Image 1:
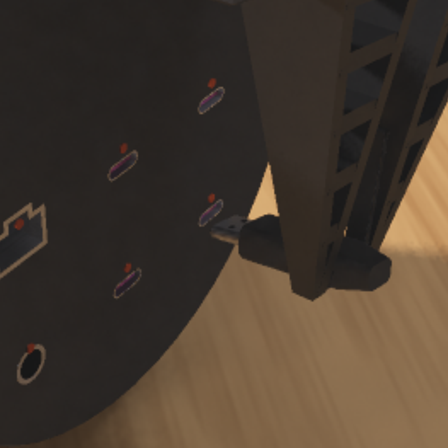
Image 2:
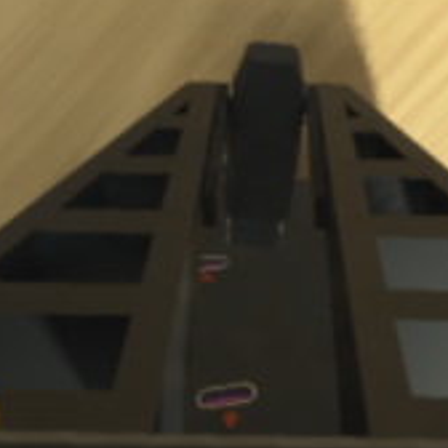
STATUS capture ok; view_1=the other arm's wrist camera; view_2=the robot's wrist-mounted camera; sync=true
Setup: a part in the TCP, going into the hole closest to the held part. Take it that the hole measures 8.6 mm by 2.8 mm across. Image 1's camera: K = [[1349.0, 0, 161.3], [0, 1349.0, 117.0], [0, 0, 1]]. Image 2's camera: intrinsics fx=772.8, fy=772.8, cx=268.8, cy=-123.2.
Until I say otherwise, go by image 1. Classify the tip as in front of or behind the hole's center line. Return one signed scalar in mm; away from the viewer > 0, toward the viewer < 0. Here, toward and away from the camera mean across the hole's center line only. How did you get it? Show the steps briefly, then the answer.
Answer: Image 1: tip at [223, 225], hole at [122, 165]
Image 2: tip at [253, 241], hole at [226, 395]
Let g be the gap along the axis, d the offset away from image 1's camera, and s the offset downward in image 1
s ≈ 3.1 mm
In image 1 it looks 21.2 mm out along the axis: 0.85 g + 0.52 d = 21.2
In image 2 it looks 3.9 mm across the axis (right is positive): -0.84 d + 0.55 s = 3.9
Solving: g = 26.5 mm, d = -2.6 mm
Final answer: -2.6

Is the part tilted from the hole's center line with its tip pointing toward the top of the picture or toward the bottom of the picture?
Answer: Down

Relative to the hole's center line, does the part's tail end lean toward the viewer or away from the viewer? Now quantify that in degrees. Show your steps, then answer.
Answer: If it were straight, the part would be seen about 63° from end-on
It's seen about 56° from end-on
Its tail end leans 63 - 56 = 7° toward the viewer, so its tip points away from the viewer
Final answer: Toward, 7°

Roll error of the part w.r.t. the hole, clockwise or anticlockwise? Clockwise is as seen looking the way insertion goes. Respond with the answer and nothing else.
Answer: Clockwise

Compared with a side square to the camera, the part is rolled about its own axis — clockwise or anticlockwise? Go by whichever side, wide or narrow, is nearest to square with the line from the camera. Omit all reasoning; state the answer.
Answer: Anticlockwise

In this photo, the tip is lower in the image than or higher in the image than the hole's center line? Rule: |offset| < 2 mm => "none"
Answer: Lower

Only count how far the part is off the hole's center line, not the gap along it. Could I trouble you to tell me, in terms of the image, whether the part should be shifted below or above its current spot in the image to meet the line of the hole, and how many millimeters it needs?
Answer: Above, 3.1 mm

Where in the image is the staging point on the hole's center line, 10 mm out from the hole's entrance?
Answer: [164, 182]

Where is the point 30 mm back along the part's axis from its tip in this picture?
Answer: [364, 269]

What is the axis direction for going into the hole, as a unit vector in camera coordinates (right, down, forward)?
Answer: [-0.80, -0.31, 0.51]

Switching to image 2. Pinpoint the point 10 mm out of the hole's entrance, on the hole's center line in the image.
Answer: [226, 341]

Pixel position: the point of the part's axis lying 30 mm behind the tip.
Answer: [270, 72]

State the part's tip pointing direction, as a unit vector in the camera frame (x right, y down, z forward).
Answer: [-0.09, 0.93, 0.35]

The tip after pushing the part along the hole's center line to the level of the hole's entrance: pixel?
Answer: [251, 388]

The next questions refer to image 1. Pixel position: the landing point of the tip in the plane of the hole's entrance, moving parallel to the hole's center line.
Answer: [110, 177]

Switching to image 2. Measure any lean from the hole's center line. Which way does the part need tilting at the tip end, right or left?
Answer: Right

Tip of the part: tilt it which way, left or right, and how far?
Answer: 4° to the right

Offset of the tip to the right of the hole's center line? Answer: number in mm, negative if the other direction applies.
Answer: 3.9

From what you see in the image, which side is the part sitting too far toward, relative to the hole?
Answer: The right
